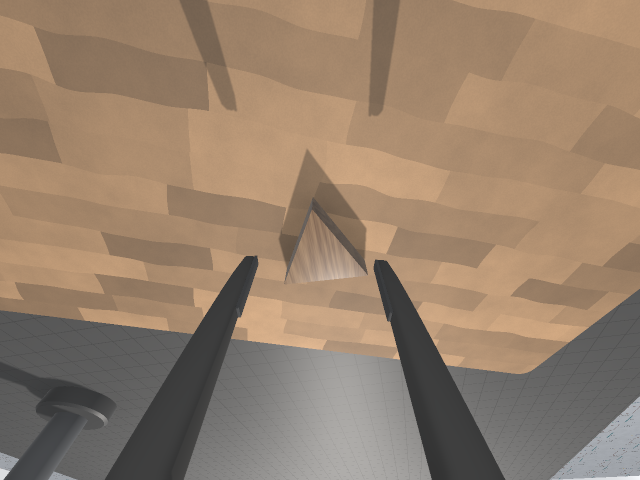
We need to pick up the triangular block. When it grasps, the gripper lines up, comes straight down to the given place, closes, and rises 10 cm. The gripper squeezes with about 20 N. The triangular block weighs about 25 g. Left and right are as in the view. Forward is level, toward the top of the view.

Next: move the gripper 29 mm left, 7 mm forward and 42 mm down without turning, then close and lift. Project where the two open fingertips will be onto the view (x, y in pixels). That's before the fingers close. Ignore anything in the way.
(229, 216) and (325, 219)

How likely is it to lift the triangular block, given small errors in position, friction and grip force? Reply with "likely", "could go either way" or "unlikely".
unlikely
